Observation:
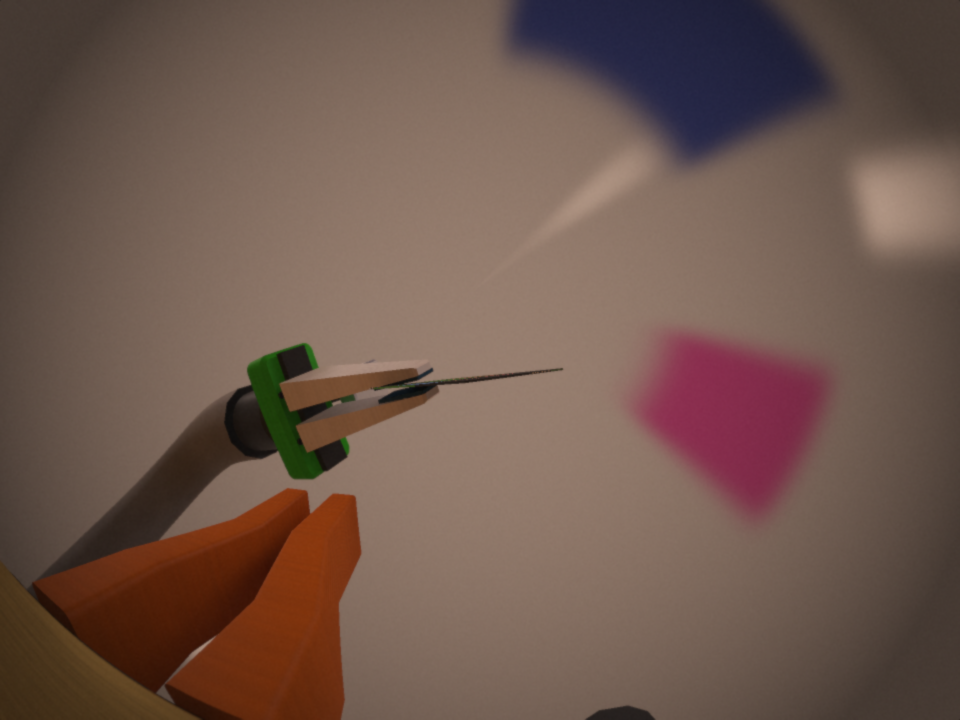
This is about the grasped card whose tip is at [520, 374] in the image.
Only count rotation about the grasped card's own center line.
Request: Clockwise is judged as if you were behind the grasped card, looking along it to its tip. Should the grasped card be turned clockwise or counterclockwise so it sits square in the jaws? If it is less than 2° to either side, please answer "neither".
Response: clockwise

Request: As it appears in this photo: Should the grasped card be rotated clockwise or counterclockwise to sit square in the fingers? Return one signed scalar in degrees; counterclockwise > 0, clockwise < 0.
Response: 15.6

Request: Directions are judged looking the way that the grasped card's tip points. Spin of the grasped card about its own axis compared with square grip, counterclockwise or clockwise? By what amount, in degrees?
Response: counterclockwise, 15.6°

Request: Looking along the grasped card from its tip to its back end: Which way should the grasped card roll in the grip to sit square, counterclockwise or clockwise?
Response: counterclockwise
